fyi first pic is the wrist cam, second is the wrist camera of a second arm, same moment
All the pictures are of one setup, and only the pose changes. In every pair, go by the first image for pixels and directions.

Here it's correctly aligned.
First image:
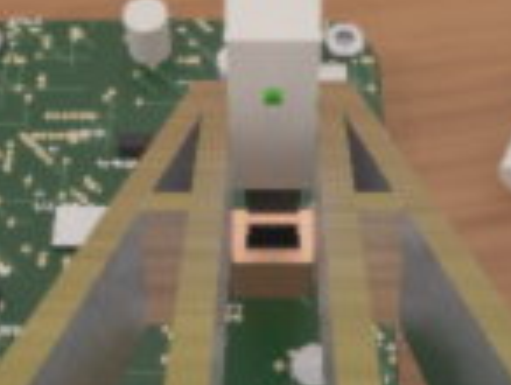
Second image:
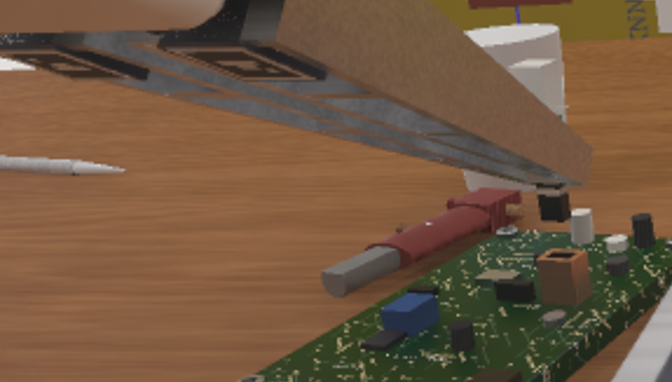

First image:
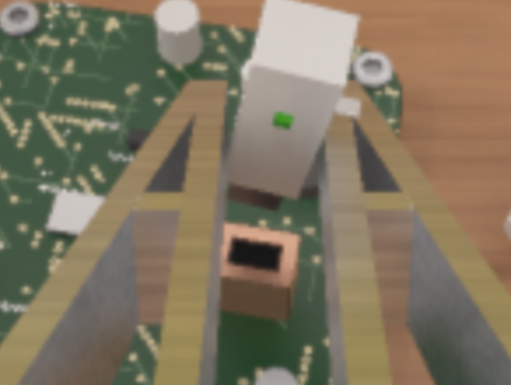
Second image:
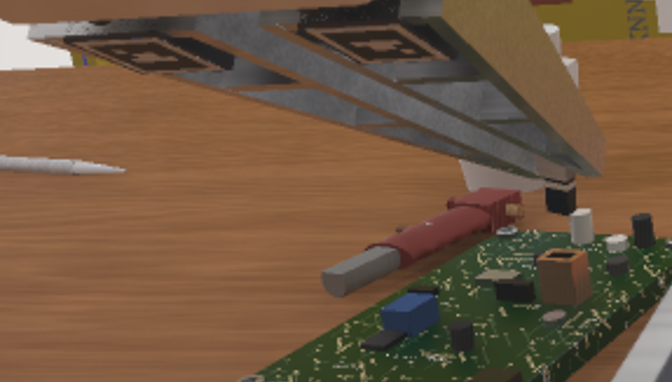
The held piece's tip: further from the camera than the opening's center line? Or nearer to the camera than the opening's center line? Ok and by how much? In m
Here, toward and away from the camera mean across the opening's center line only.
0.0035 m further
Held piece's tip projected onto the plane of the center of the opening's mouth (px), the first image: (255,230)

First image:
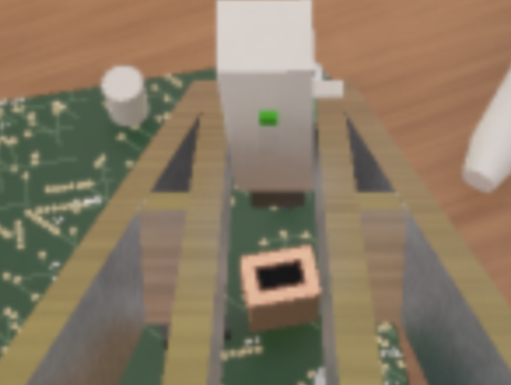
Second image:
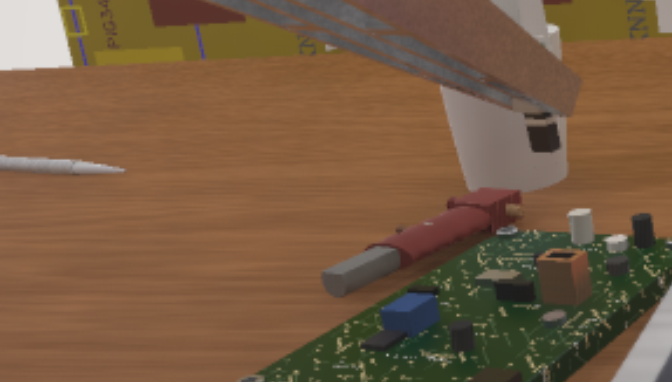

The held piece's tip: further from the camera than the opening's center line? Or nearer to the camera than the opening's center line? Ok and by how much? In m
0.0001 m further
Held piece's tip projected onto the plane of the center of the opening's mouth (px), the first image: (280,275)

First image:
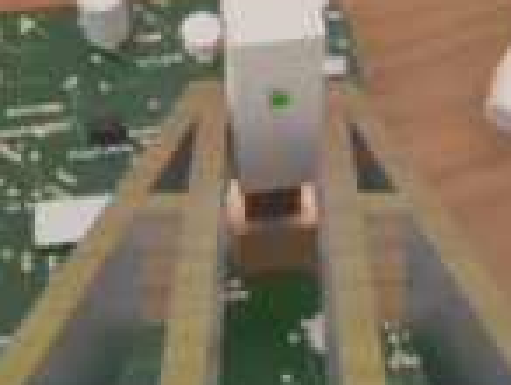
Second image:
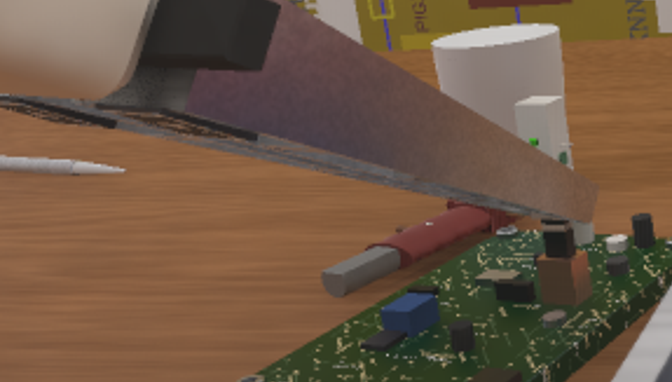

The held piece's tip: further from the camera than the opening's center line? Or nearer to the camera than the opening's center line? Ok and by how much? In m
0.0001 m nearer
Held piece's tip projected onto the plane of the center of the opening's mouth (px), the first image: (272,202)

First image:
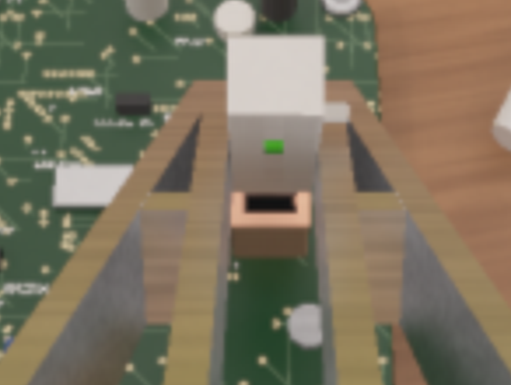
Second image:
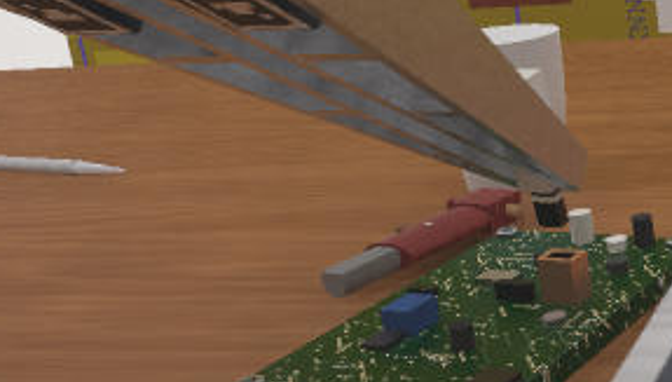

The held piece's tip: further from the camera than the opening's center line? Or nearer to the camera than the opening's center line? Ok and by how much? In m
0.0014 m nearer
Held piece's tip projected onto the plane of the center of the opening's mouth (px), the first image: (271,209)
